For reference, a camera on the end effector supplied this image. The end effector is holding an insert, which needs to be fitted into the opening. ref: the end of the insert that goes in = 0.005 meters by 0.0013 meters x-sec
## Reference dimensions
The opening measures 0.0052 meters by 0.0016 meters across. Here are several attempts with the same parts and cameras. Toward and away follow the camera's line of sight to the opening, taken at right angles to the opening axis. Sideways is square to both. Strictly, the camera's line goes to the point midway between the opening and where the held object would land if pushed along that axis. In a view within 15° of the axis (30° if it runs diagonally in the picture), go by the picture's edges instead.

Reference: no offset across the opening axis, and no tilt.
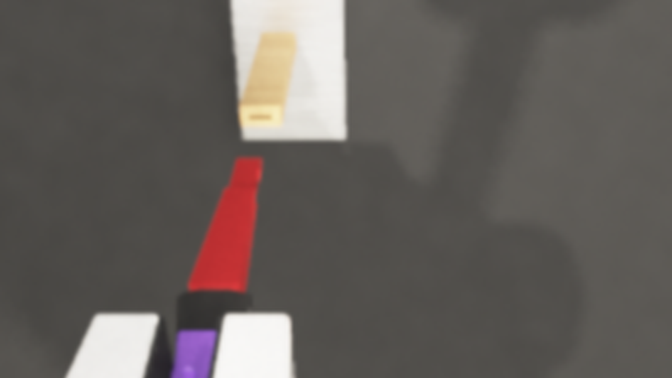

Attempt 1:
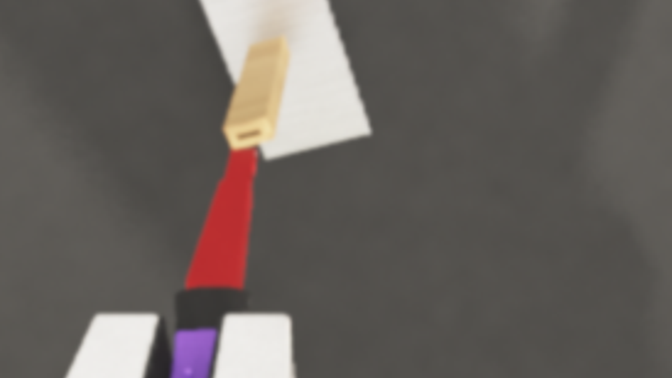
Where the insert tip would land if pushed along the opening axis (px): (247,140)
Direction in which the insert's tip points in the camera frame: [-0.01, -0.51, 0.86]
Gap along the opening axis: 4.0 mm

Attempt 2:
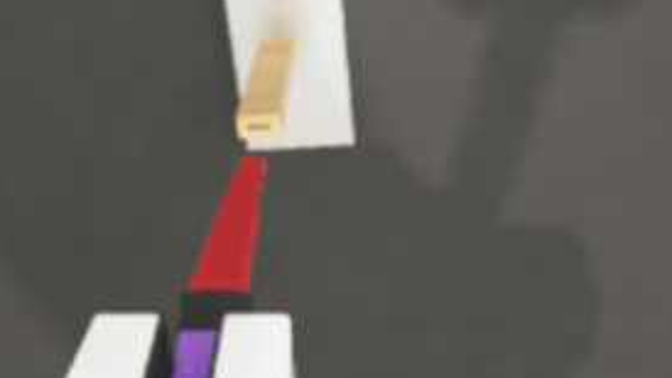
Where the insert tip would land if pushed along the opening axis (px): (259,132)
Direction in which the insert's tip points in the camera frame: [0.01, -0.47, 0.88]
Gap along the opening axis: 11.7 mm

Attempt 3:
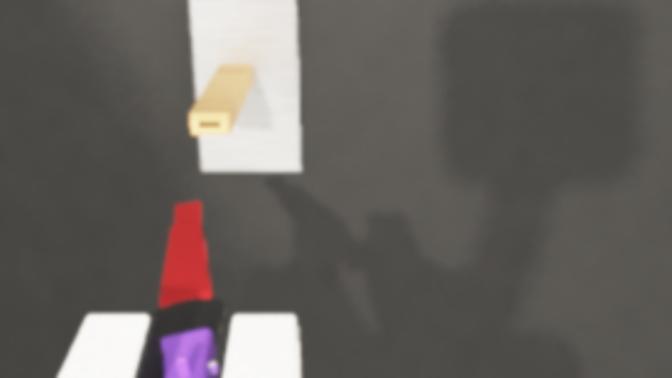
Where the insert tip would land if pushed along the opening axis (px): (211,156)
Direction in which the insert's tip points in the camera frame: [-0.20, -0.31, 0.93]
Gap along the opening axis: 27.1 mm

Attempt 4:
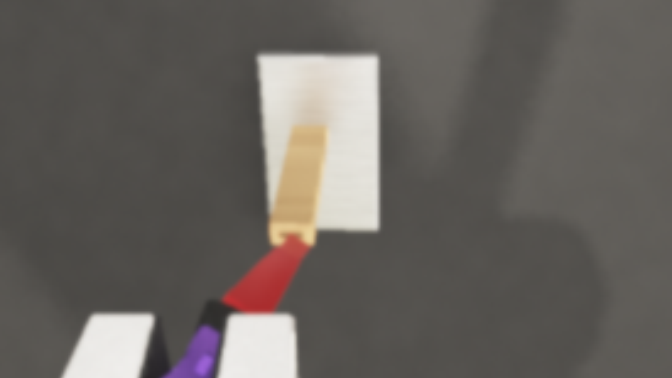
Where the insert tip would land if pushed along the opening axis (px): (300,234)
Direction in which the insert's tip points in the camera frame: [0.15, -0.17, 0.97]
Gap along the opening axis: 2.2 mm

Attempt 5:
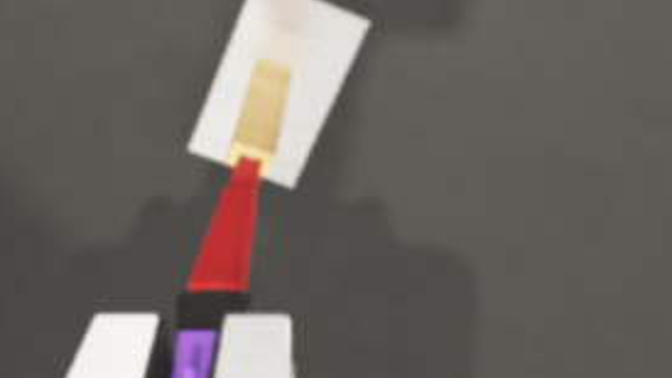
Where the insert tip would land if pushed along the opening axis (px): (249,160)
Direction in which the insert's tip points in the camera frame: [0.00, -0.47, 0.88]
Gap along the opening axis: 0.2 mm

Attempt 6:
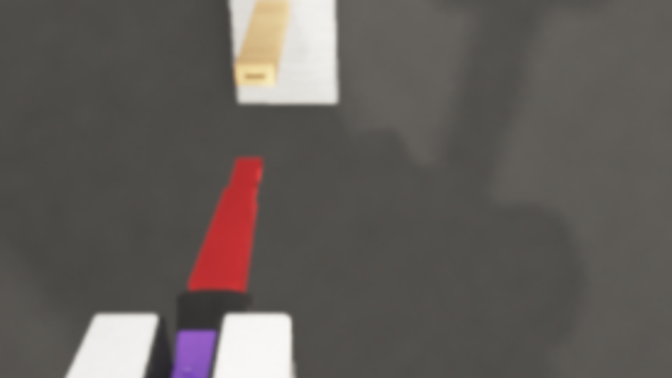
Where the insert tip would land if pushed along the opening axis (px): (267,87)
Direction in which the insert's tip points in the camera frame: [0.00, -0.47, 0.88]
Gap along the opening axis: 32.8 mm

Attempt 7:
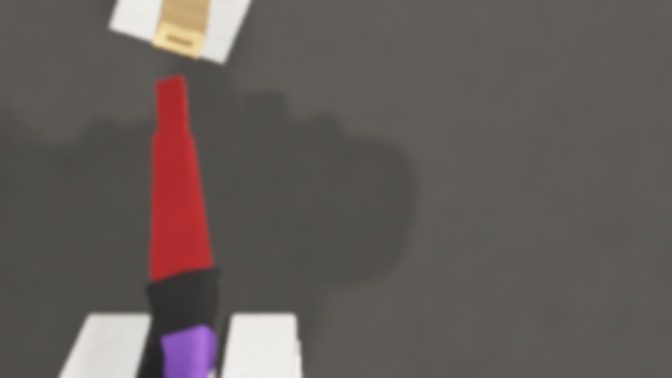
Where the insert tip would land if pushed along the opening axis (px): (174,55)
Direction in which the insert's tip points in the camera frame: [-0.20, -0.75, 0.64]
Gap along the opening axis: 8.5 mm
